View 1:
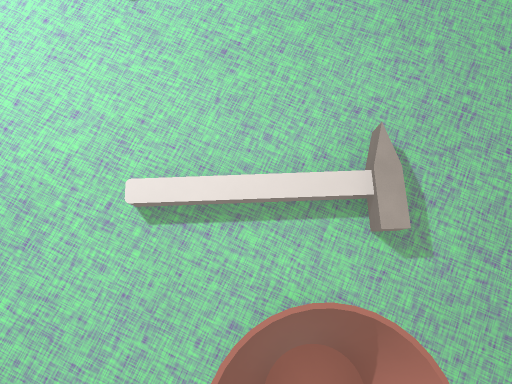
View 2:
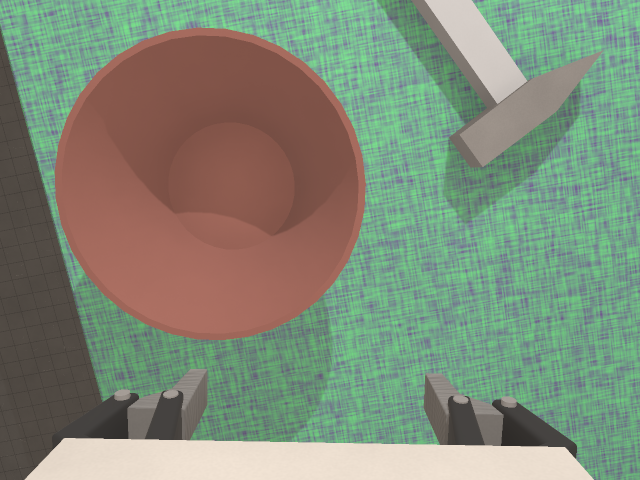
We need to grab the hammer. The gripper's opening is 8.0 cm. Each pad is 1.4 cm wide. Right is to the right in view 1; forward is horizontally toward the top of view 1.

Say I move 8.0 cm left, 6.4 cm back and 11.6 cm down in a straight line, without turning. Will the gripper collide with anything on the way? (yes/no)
yes
